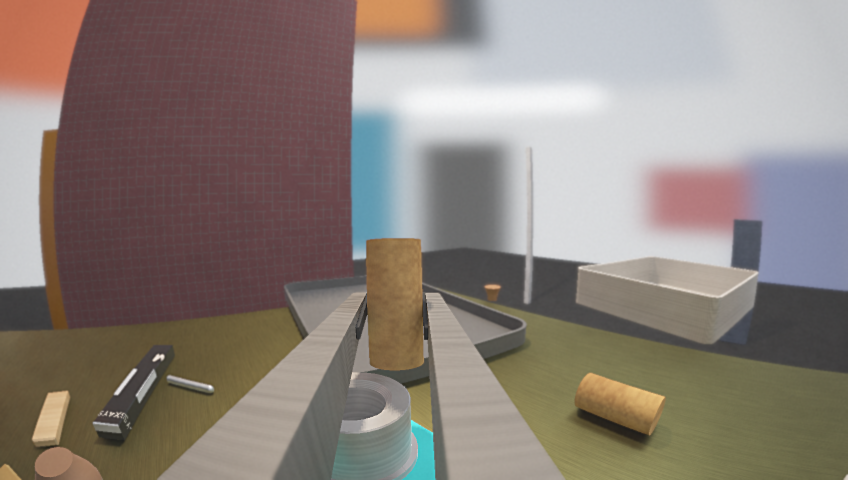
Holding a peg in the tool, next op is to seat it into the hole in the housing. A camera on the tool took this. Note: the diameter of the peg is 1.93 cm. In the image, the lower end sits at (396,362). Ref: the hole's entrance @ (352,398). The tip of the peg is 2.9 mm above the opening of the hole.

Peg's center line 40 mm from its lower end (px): (393,249)
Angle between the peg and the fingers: 108.5°
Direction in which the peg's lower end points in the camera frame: [0.02, 1.00, -0.09]
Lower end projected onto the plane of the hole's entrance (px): (396,369)
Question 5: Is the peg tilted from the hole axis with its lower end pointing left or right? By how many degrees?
Left, 0.8°
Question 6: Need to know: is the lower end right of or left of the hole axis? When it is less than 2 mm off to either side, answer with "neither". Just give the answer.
Right
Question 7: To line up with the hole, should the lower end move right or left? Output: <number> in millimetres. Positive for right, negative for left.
-15
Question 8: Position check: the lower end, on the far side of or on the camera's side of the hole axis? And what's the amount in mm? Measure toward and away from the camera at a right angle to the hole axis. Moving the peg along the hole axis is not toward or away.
Far side, 18 mm
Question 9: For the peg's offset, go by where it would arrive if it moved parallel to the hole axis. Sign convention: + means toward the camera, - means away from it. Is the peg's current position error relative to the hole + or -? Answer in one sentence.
The error is -.
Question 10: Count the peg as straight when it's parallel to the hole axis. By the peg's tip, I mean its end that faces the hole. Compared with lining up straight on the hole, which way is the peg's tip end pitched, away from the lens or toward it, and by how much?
Toward the lens, 10.0°
